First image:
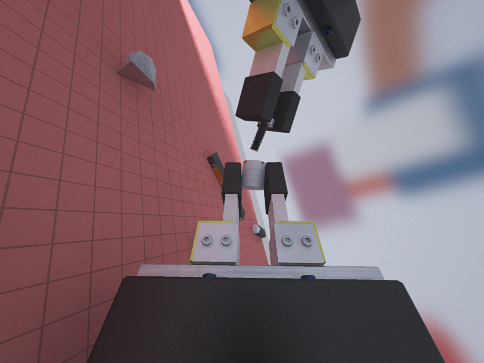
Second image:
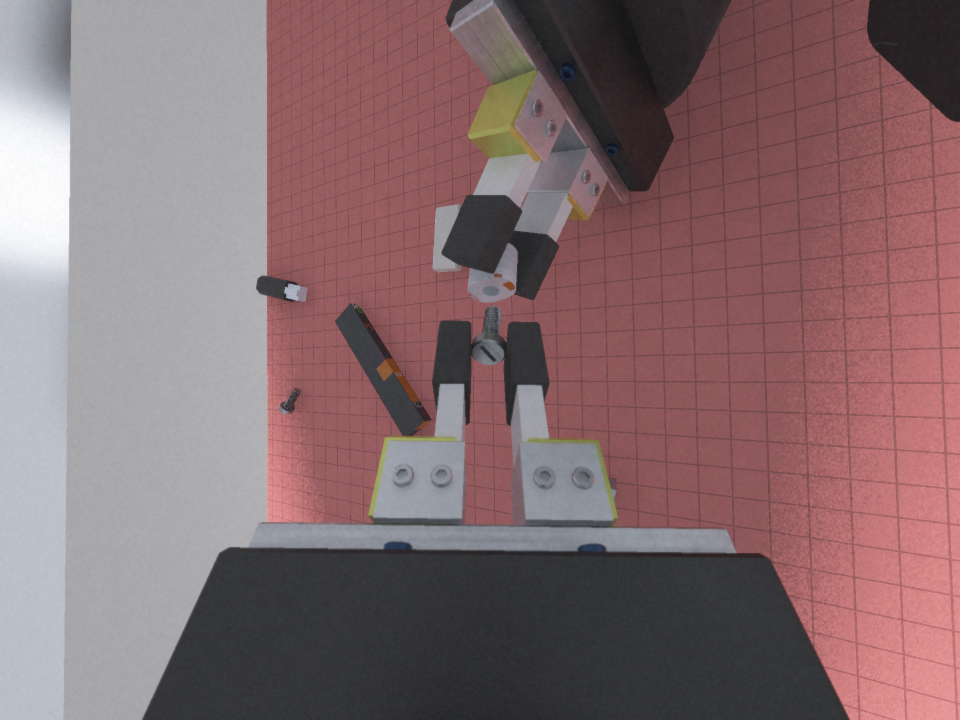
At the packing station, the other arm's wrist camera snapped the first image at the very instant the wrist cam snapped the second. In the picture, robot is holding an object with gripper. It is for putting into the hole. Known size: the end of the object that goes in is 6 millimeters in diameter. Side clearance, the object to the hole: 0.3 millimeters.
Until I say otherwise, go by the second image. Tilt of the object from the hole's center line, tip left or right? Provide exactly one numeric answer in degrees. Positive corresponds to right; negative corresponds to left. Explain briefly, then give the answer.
Tip at [493, 311]
20 mm back along its center line: [488, 349]
If it were straight, that would be at [489, 362]
The difference has a component of 1.5 px left
At about 3.01 px/mm, that's 1.5 / 3.01 = 0.5 mm
Its tail end leans asin(0.5 / 20) = 1° that way, so its tip points right
Answer: 1
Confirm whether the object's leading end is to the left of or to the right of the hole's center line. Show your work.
Tip at [493, 311], hole at [490, 291]
Gap along the axis ≈ 8.8 mm
Pushed straight in, it lands at [494, 291]
Its miss has a component of 3.9 px right
Scale that way ≈ 2.67 px/mm
Offset = 3.9 / 2.67 = 1.5 mm
Answer: Right
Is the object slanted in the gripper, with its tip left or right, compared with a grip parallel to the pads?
Right
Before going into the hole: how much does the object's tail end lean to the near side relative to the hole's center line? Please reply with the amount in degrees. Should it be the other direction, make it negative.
23
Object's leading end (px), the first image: [253, 150]
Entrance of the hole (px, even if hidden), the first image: [254, 164]
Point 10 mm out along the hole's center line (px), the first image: [255, 149]
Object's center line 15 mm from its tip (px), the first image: [262, 128]
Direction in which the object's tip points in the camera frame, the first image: [-0.37, 0.92, 0.12]
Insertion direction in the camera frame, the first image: [-0.08, 0.99, -0.15]
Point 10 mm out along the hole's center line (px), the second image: [488, 314]
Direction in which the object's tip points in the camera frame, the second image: [0.10, -0.71, 0.70]
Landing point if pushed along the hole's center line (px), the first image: [252, 163]
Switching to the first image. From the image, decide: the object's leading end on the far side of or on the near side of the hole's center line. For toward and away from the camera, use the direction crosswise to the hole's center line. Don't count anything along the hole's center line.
Near side
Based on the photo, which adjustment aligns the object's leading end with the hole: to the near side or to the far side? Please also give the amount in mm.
Far side, 1.2 mm
